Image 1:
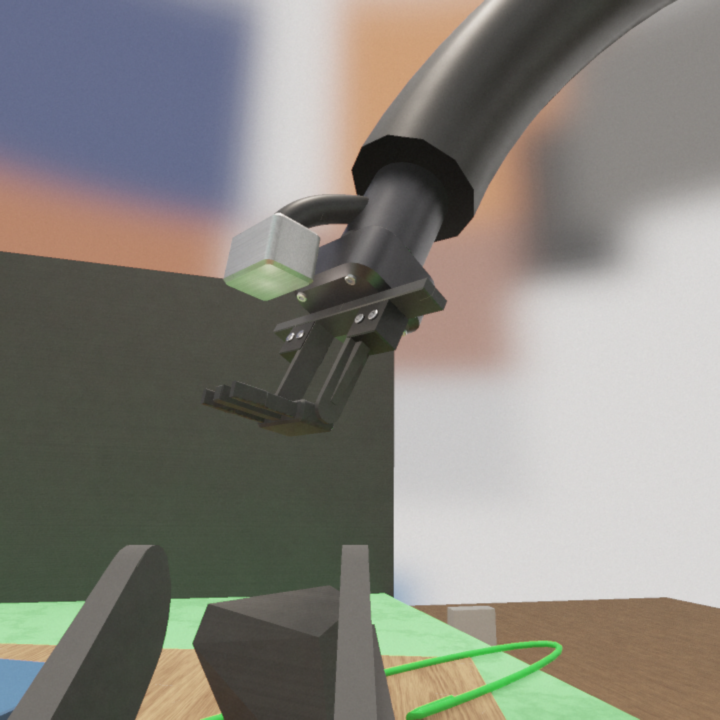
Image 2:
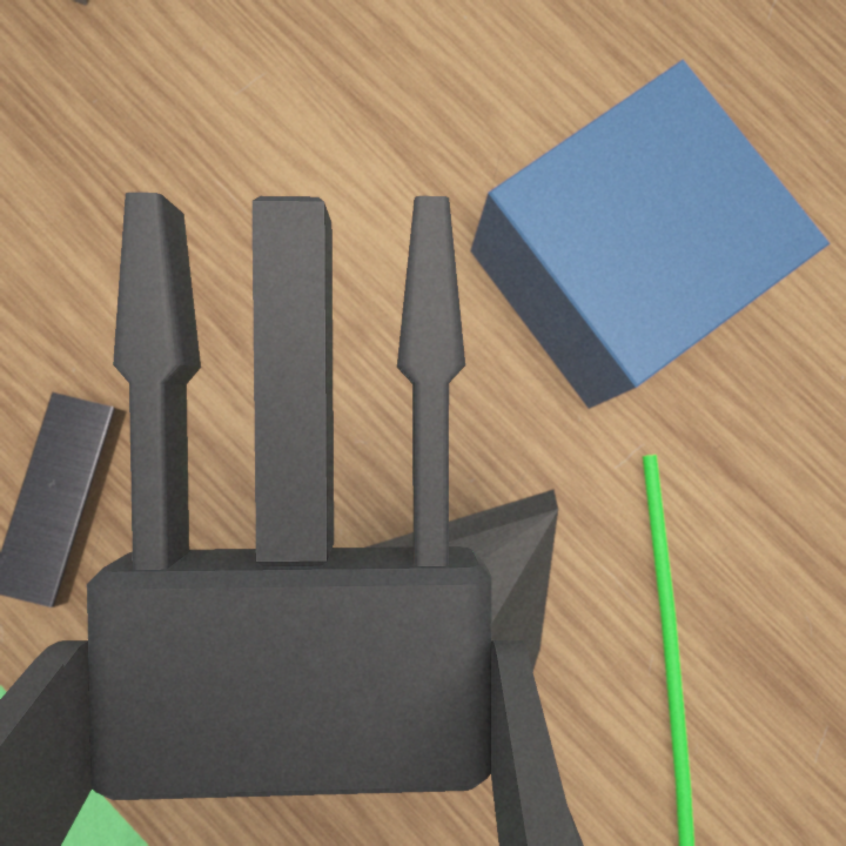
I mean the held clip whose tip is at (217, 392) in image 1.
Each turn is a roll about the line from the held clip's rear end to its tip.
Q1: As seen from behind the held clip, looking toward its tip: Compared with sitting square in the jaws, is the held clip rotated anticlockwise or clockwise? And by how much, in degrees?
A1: Clockwise, 2°
